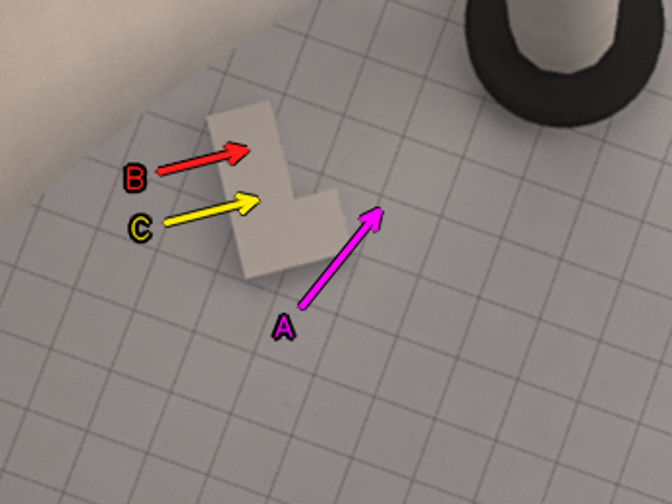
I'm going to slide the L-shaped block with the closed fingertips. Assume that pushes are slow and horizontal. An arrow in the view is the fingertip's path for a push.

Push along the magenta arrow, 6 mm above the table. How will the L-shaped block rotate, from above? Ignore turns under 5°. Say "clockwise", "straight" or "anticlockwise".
anticlockwise
